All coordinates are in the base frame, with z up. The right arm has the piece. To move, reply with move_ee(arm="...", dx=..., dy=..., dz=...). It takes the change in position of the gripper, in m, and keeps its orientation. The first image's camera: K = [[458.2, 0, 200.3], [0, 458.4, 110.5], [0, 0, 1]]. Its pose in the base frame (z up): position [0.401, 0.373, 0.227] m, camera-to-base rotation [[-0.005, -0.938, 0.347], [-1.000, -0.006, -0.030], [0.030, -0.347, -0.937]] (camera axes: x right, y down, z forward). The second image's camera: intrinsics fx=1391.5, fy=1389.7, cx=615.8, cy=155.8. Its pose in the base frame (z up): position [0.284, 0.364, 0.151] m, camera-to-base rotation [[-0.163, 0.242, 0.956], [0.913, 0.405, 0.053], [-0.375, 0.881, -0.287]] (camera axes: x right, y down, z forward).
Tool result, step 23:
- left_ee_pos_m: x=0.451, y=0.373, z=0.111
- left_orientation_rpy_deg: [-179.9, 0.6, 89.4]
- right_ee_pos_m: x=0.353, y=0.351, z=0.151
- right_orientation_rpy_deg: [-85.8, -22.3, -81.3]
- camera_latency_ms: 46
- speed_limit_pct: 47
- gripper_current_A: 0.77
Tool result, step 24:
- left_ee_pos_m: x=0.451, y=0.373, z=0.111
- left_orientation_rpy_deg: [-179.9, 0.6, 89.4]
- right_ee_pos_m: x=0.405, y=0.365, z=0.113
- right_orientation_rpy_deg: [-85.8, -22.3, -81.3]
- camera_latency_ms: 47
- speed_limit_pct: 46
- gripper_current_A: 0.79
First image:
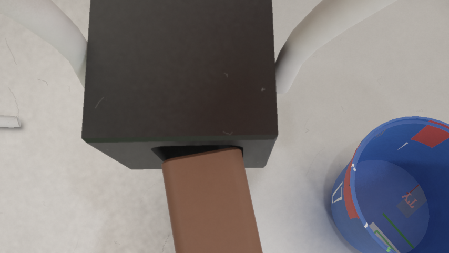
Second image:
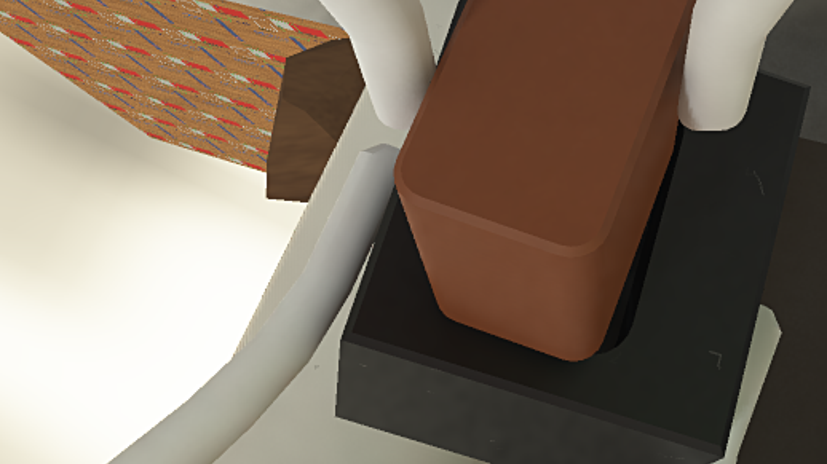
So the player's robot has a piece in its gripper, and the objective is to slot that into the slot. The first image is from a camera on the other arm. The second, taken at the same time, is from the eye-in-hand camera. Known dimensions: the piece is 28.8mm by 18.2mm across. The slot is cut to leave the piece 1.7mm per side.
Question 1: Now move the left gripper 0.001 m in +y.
move_ee(arm="left", dx=0.000, dy=0.001, dz=0.000)
